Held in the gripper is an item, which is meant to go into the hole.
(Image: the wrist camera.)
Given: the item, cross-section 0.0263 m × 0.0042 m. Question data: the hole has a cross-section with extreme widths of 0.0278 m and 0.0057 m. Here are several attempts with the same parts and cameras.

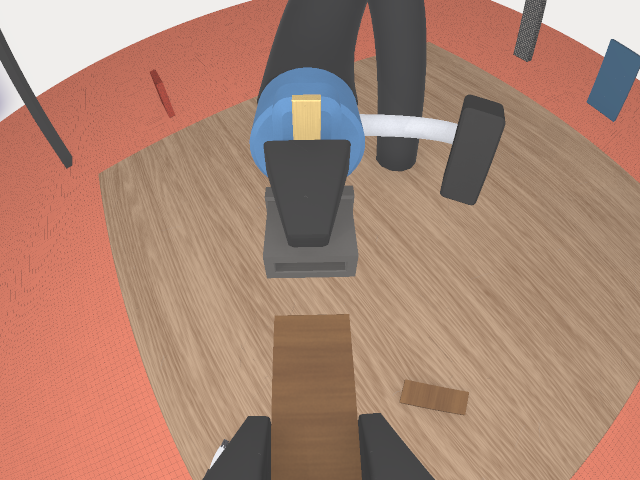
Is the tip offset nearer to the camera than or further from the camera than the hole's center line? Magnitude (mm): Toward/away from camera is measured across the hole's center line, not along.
0.0 mm
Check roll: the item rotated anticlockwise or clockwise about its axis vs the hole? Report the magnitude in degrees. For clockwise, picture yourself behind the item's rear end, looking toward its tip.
0°
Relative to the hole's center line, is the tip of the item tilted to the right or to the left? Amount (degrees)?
0°

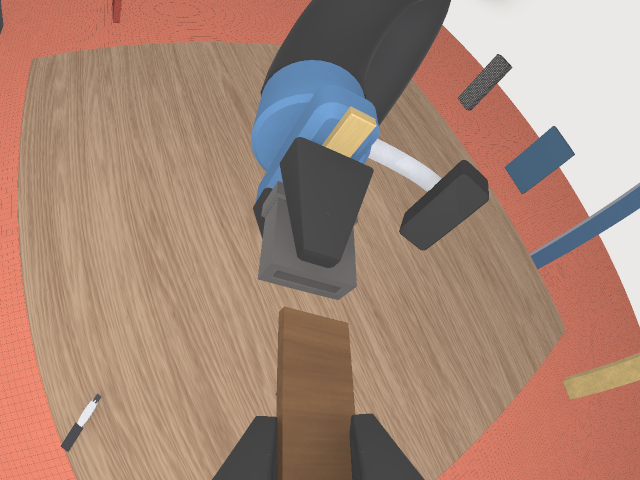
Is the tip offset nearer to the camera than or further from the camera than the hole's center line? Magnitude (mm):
3.6 mm nearer
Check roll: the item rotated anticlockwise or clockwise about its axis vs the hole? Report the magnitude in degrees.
3° clockwise
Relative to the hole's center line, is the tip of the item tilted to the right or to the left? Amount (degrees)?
2° left

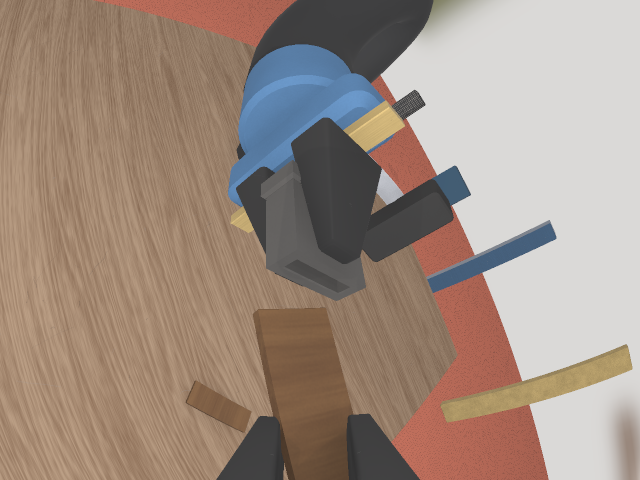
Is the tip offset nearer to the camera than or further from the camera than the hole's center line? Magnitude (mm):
2.4 mm further
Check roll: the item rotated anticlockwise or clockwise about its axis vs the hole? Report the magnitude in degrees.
16° anticlockwise
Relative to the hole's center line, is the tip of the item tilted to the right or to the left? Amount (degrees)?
8° left

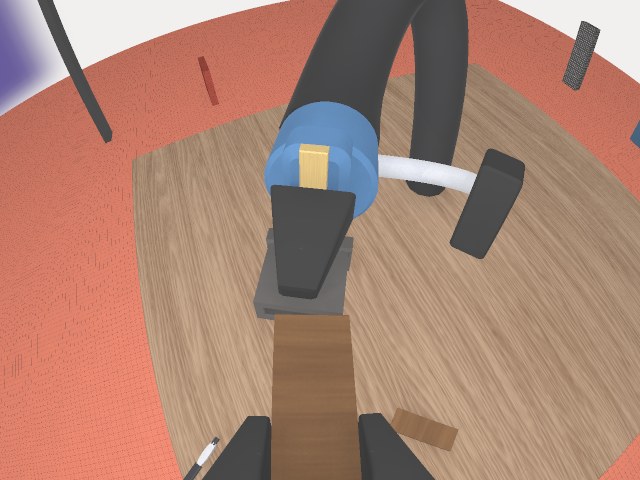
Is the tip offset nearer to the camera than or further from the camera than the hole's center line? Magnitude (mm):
17.8 mm nearer
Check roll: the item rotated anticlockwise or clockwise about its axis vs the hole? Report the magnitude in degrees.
3° clockwise
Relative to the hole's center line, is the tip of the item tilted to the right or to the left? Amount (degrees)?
9° left

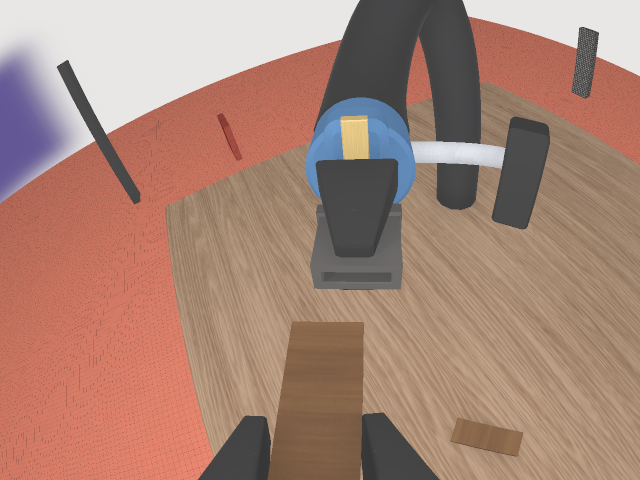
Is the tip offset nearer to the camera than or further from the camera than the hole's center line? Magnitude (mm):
3.4 mm further
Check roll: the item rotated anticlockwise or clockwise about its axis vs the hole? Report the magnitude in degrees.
0°
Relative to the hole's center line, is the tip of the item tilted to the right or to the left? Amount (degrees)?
2° left

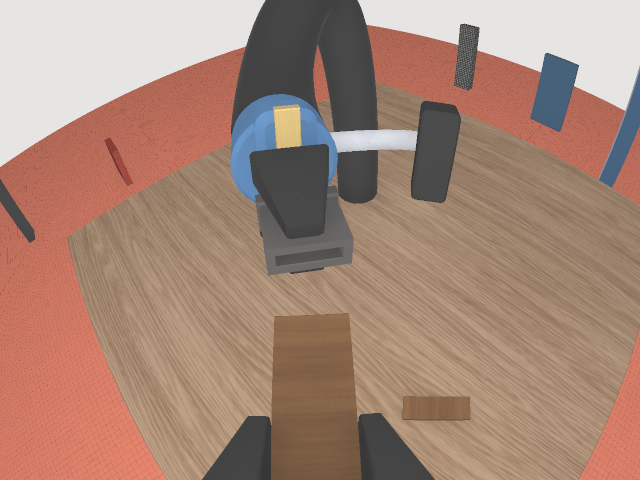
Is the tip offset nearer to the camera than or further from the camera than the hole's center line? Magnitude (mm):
1.7 mm further
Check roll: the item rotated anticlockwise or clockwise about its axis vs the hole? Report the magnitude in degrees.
3° anticlockwise
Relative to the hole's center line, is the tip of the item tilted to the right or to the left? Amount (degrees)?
11° right

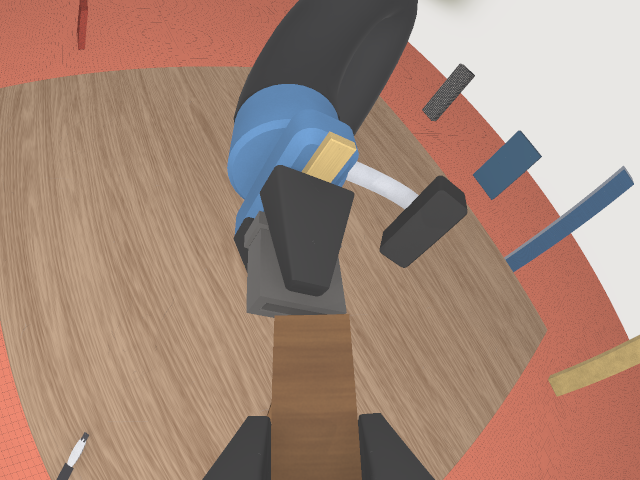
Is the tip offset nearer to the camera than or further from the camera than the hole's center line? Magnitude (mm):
7.1 mm nearer
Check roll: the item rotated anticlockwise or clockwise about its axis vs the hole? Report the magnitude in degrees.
30° anticlockwise
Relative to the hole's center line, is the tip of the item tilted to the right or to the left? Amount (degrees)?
3° right

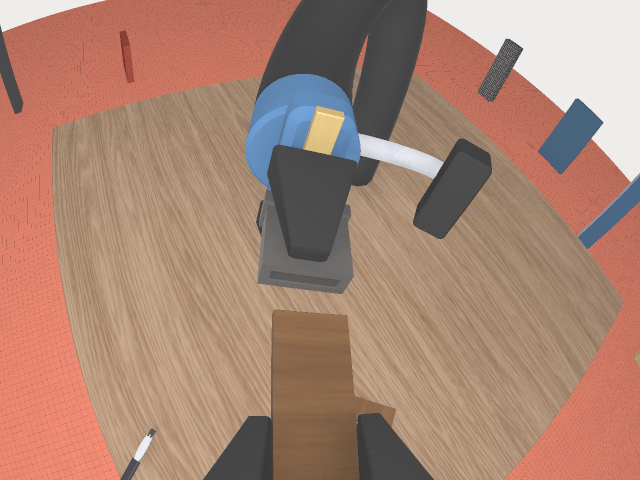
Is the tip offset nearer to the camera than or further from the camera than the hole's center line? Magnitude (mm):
6.5 mm nearer
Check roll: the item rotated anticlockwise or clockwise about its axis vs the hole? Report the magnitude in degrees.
1° anticlockwise
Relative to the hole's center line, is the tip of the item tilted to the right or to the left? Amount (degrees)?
1° left
